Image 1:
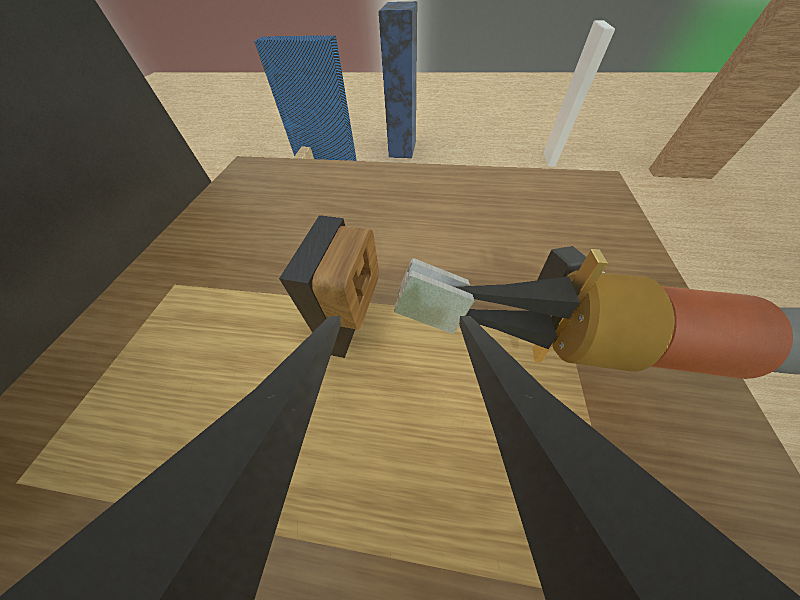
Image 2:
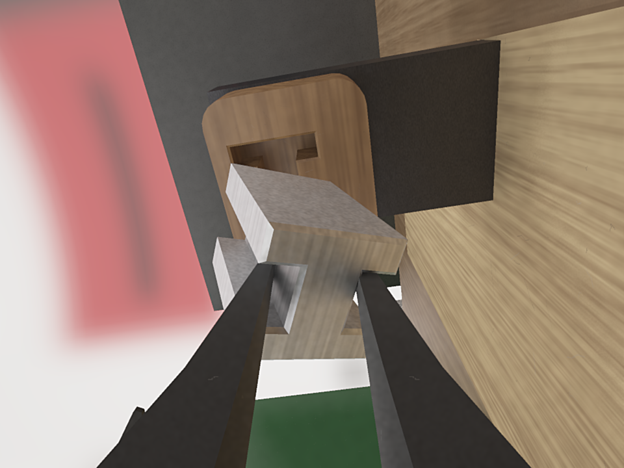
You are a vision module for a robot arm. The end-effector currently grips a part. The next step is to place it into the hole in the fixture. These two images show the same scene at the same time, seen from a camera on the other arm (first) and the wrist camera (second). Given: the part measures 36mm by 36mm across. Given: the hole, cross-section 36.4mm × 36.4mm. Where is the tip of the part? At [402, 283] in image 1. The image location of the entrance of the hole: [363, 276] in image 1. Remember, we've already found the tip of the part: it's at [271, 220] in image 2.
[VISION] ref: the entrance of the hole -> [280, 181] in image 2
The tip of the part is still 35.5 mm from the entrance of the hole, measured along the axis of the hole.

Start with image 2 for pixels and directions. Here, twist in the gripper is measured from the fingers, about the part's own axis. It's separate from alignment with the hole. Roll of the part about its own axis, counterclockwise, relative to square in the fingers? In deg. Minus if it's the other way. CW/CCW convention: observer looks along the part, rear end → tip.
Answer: -15

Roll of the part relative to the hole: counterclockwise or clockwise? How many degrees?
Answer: clockwise, 25°

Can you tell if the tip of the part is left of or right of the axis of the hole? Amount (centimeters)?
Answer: 0.0 cm

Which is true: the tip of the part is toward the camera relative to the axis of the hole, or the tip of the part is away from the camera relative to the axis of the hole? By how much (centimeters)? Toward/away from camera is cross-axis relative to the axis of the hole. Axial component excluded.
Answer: away, 0.2 cm

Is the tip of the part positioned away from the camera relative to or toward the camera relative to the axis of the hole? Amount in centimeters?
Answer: away, 0.2 cm

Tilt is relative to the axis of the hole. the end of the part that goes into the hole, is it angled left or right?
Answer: left

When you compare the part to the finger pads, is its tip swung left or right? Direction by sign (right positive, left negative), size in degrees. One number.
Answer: -19

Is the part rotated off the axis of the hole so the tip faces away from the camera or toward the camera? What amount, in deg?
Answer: away, 7°

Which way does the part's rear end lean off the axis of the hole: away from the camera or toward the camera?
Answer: toward

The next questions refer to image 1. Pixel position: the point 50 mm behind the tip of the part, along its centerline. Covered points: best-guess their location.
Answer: [456, 304]

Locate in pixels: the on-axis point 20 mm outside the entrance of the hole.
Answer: [385, 280]

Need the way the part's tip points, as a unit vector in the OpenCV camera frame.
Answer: [-0.93, -0.35, -0.11]

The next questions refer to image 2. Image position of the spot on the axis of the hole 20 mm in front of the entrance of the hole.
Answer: [276, 198]

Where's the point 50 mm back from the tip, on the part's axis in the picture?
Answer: [318, 291]

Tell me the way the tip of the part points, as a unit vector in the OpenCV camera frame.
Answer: [-0.33, -0.39, 0.86]

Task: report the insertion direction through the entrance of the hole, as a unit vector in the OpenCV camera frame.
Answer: [0.00, -0.46, 0.89]

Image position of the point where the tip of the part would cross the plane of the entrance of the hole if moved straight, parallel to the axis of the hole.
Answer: [278, 186]

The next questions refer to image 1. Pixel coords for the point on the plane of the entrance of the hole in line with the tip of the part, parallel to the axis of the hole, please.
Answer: [362, 277]

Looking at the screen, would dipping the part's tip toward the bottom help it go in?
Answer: Yes

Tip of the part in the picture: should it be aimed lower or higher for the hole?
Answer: lower
